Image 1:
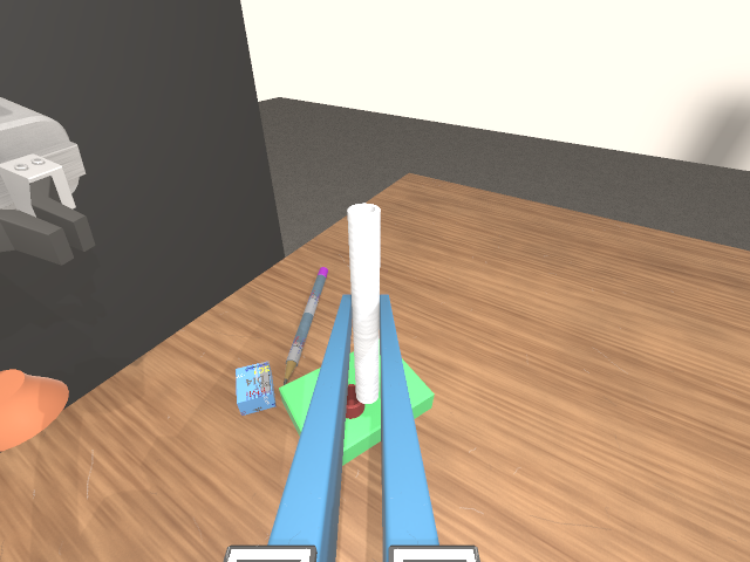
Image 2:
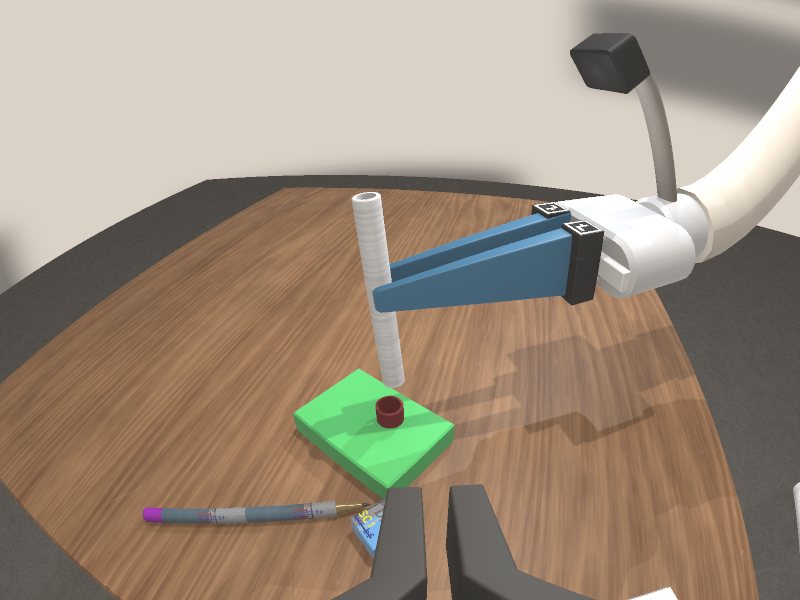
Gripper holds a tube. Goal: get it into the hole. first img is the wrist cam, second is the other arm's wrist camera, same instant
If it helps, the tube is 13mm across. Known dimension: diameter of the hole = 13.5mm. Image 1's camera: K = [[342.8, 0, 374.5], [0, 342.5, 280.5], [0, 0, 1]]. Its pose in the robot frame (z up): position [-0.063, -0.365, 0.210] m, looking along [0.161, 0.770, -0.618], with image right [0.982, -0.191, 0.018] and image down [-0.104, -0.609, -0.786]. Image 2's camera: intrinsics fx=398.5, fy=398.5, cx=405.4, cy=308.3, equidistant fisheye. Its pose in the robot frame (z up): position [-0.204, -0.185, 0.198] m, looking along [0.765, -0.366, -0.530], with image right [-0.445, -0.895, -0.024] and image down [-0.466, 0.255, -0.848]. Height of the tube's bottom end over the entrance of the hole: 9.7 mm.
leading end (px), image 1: [367, 394]
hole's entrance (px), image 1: [350, 395]
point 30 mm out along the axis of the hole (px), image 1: [349, 363]
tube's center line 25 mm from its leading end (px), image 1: [366, 363]
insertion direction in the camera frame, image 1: [-0.02, 0.79, 0.62]
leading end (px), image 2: [393, 380]
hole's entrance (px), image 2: [389, 405]
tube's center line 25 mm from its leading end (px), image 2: [388, 348]
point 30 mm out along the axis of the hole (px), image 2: [386, 366]
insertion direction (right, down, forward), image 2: [0.02, 0.85, 0.53]
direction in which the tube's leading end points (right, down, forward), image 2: [0.09, 0.82, 0.56]
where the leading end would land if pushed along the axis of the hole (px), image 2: [394, 392]
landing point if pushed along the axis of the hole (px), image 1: [367, 404]
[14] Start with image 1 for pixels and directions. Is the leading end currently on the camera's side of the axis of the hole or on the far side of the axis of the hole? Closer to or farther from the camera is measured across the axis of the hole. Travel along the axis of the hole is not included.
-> camera's side
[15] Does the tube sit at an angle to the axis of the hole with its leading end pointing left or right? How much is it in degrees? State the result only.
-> 0.8° right
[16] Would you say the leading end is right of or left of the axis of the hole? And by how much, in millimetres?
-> 9.6 mm right
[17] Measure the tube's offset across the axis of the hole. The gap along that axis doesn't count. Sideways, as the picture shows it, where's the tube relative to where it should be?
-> Too far right
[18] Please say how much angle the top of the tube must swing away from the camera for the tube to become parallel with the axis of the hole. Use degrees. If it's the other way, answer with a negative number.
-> -4.4
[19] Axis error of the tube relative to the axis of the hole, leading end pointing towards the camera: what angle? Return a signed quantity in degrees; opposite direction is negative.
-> 4.4
